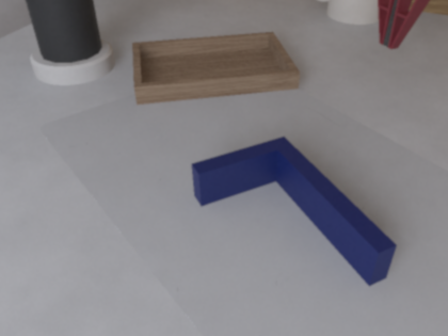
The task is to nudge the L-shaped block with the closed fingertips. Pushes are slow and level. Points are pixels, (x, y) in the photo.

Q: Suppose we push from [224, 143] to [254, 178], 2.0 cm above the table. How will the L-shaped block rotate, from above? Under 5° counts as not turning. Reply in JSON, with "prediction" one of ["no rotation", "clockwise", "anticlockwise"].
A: {"prediction": "anticlockwise"}
